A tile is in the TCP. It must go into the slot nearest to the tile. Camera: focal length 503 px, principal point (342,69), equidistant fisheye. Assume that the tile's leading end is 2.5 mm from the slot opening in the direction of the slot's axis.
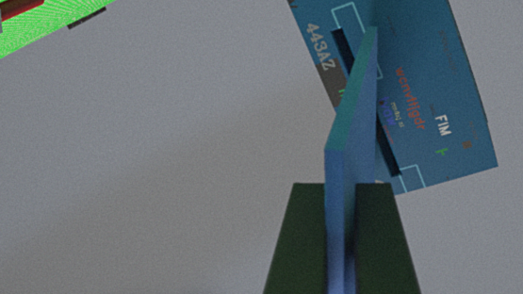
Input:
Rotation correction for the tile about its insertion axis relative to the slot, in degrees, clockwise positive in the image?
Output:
-21.7

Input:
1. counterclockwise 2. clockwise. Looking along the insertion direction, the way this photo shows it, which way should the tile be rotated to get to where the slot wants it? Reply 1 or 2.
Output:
1

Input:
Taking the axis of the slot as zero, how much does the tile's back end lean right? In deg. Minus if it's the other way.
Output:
0.3

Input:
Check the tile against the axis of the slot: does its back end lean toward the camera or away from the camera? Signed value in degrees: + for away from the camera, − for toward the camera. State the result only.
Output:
-0.9

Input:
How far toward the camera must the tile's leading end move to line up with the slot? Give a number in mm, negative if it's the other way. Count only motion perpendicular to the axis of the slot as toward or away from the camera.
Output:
-0.3

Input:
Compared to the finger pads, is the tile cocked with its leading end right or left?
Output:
right

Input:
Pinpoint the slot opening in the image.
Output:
(368,106)

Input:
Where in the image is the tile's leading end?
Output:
(371,109)

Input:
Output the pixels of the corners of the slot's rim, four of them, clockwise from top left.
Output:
(331,31), (341,27), (401,173), (391,176)

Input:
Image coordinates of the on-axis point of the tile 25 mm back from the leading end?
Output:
(365,138)

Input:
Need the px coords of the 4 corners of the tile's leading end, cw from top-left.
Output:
(367,26), (377,26), (374,181), (364,181)

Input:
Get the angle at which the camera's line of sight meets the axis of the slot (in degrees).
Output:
25.3

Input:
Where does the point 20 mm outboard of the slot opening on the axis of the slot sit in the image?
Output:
(363,129)

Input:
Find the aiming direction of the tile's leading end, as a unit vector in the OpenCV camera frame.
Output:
[0.14, -0.34, 0.93]

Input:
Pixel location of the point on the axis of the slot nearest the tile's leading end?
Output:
(367,109)

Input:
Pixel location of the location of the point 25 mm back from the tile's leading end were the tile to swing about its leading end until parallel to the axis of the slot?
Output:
(364,139)

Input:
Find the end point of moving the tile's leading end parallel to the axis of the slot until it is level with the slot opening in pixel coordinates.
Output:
(371,106)
